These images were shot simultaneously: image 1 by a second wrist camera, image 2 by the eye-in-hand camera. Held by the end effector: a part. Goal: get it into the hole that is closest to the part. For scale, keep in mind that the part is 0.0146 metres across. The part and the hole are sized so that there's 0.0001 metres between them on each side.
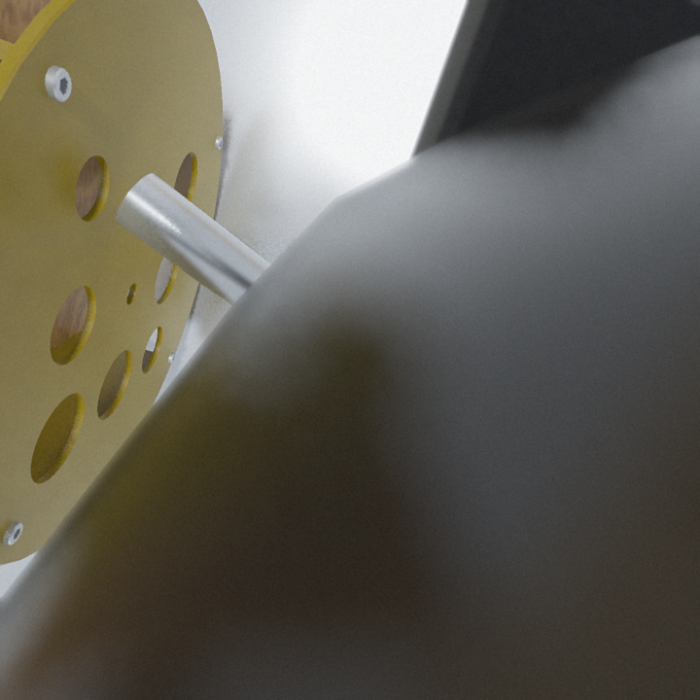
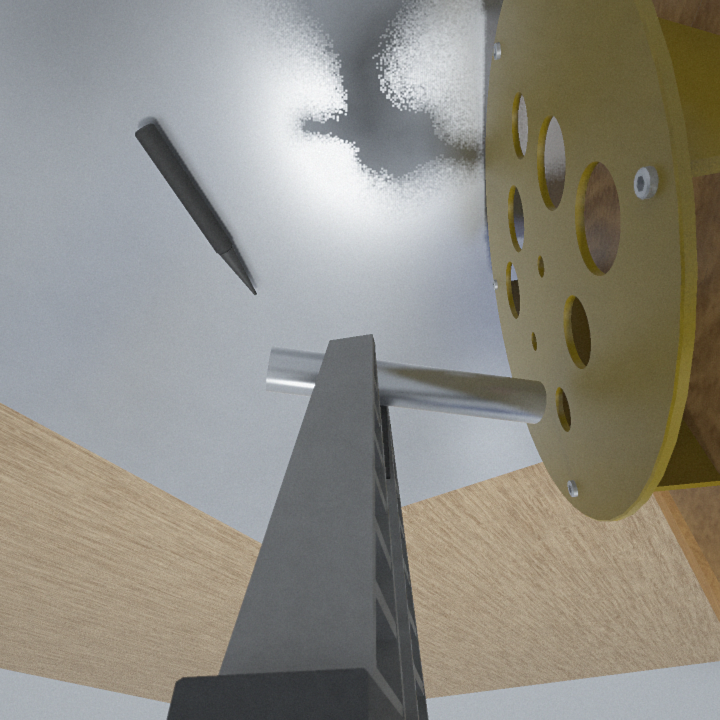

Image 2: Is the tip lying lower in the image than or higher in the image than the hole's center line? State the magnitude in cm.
Higher, 0.3 cm

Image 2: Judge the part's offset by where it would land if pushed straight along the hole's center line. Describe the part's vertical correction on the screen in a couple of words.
Move it down

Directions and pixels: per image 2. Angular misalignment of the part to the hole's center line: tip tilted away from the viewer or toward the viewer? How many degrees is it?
Away, 16°

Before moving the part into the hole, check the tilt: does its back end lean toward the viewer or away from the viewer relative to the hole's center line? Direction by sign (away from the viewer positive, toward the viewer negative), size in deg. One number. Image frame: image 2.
-16

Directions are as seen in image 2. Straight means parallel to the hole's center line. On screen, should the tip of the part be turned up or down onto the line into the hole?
up

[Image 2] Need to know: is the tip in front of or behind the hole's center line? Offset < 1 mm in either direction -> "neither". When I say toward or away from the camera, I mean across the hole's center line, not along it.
Behind

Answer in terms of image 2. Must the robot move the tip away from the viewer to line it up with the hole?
No

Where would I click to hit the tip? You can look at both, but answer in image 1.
(136, 198)

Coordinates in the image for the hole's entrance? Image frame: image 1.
(93, 189)

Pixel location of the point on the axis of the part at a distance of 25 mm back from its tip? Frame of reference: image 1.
(224, 265)

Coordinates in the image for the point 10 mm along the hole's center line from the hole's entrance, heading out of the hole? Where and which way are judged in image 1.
(138, 204)

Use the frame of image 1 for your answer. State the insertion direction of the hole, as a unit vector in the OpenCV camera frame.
[-0.95, -0.29, -0.15]

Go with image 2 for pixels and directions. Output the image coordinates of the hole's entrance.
(562, 409)

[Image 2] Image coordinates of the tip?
(535, 402)

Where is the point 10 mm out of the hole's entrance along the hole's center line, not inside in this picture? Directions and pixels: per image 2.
(531, 413)

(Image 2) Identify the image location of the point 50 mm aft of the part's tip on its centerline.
(391, 384)

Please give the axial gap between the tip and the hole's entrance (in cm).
0.8 cm

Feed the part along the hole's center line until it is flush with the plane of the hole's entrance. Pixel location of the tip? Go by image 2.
(558, 399)

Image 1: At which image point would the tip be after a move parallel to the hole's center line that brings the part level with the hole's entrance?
(103, 187)
